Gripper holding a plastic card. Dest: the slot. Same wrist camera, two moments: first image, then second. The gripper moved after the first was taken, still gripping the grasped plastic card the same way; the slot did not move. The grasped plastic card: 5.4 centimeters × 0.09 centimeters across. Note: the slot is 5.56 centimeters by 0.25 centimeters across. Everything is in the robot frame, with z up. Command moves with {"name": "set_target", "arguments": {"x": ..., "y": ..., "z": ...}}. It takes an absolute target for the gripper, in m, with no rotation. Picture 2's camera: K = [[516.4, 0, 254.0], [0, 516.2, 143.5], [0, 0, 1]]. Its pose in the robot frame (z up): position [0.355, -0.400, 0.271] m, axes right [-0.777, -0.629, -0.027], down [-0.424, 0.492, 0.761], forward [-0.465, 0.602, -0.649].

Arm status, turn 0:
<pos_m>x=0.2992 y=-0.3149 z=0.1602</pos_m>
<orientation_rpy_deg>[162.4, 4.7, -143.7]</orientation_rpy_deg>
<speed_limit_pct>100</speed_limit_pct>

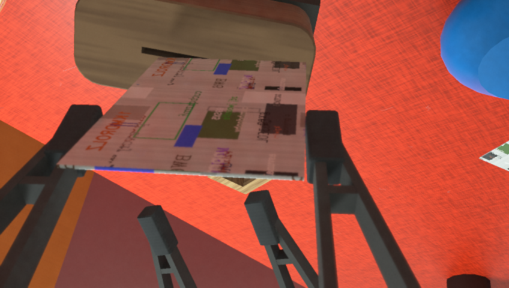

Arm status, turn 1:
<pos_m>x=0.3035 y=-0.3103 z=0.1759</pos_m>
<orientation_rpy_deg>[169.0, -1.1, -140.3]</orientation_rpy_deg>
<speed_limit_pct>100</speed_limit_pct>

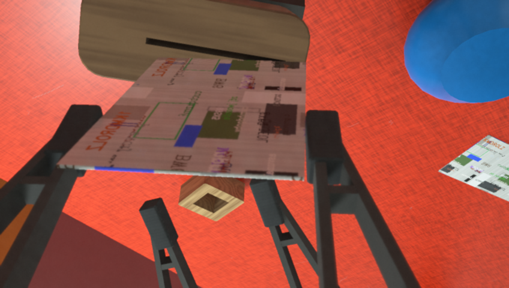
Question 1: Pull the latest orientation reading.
[169.0, -1.1, -140.3]
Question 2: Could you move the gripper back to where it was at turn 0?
{"name": "set_target", "arguments": {"x": 0.2992, "y": -0.3149, "z": 0.1602}}
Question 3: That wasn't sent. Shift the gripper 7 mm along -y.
{"name": "set_target", "arguments": {"x": 0.3035, "y": -0.3173, "z": 0.1759}}
